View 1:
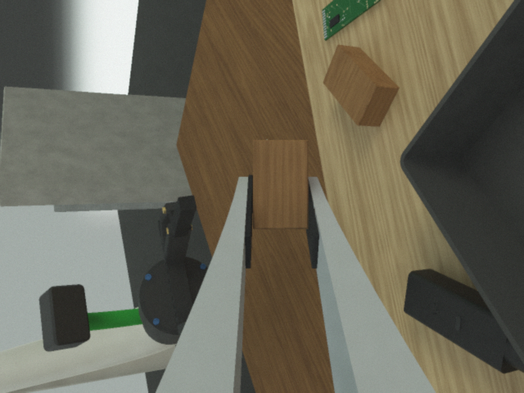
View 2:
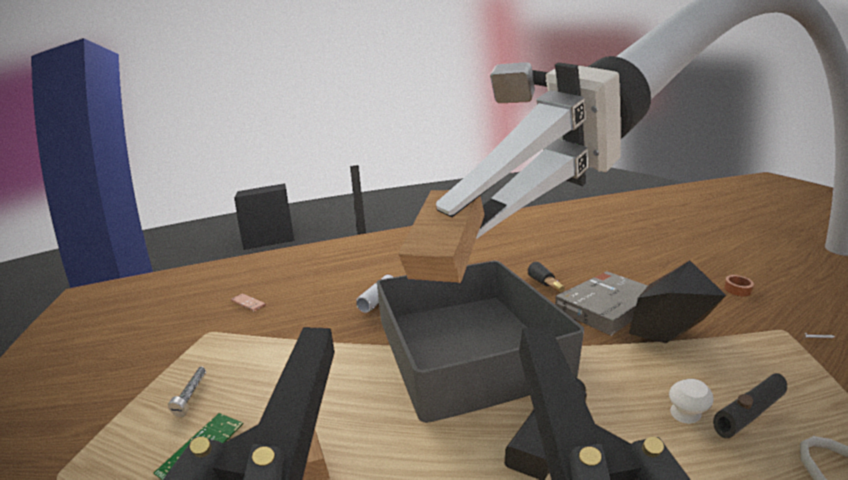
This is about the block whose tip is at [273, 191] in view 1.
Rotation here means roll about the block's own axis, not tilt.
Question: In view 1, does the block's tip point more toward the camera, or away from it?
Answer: away
